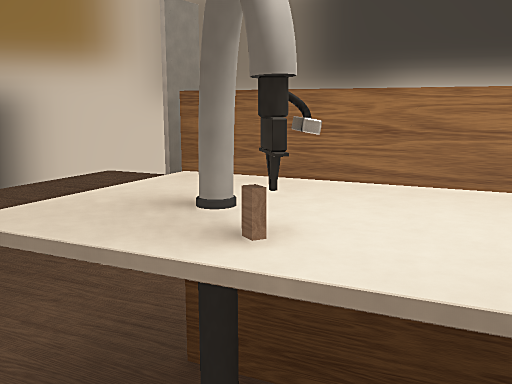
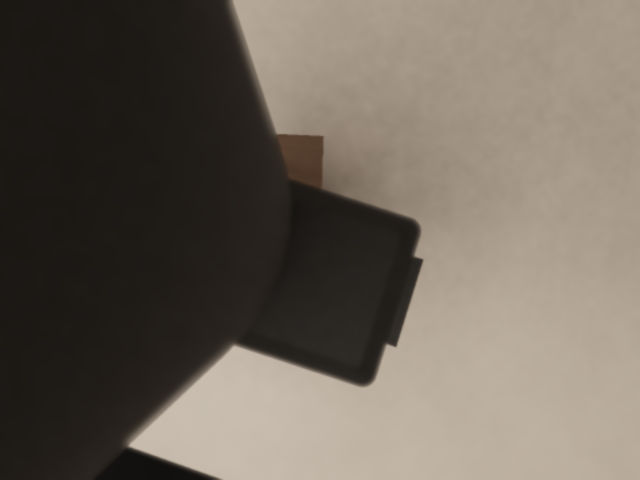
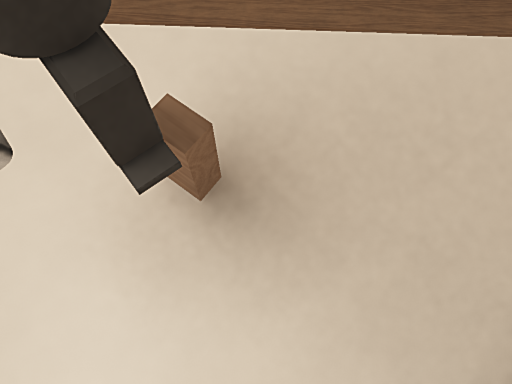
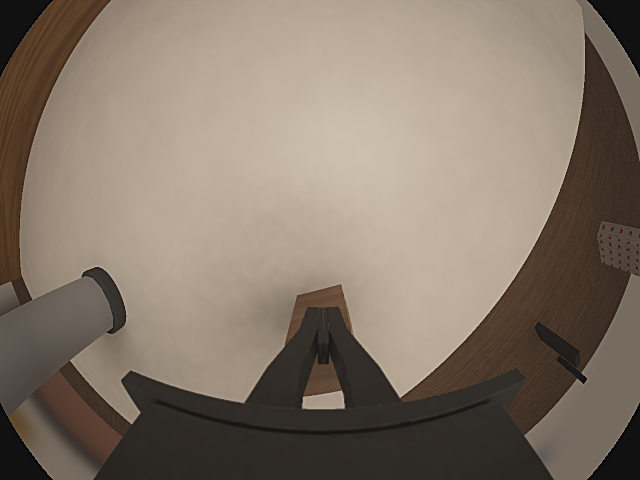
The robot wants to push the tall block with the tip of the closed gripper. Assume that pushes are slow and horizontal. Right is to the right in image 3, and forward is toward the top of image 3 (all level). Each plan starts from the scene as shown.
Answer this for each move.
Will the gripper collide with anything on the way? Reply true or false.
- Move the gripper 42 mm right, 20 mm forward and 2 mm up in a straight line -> true
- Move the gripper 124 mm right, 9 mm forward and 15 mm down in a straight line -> true
